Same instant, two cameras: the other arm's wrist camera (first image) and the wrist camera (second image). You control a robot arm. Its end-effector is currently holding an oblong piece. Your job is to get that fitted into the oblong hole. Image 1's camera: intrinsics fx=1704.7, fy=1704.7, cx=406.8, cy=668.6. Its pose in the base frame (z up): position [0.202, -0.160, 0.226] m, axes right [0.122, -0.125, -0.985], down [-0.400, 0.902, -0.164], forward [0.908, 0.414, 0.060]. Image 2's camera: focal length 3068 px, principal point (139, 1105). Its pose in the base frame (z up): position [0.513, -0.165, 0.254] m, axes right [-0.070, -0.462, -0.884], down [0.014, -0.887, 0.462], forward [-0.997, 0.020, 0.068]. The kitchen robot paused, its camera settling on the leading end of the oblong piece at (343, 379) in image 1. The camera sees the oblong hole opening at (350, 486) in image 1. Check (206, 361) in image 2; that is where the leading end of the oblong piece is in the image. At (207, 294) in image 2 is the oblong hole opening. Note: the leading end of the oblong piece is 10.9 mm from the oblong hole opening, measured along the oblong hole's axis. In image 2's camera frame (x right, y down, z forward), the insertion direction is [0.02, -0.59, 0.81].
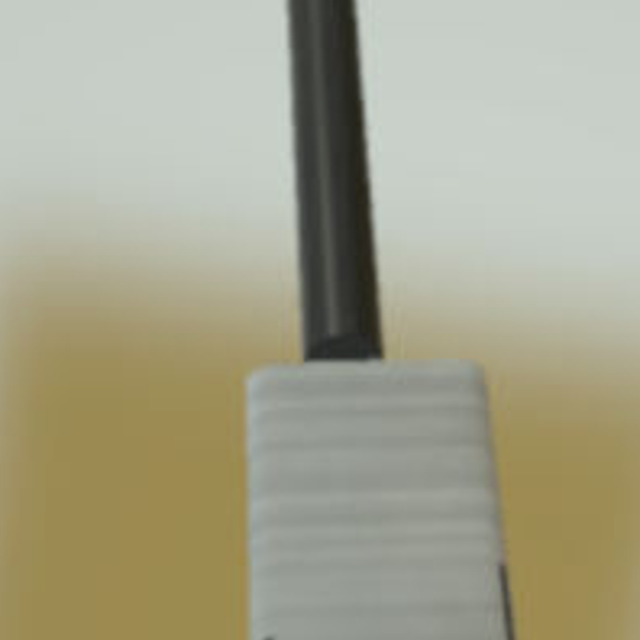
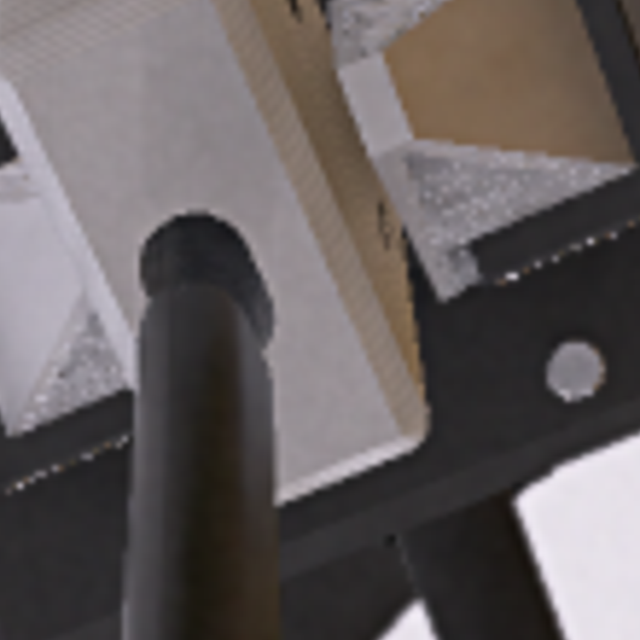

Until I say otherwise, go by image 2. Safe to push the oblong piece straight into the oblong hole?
Yes. It's lined up and straight, so slide it straight in.
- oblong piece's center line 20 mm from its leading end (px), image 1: (333, 203)
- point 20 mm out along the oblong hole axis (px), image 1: (339, 294)
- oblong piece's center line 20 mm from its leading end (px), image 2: (204, 509)
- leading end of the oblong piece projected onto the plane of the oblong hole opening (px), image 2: (206, 292)
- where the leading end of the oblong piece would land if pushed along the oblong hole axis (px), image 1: (350, 488)
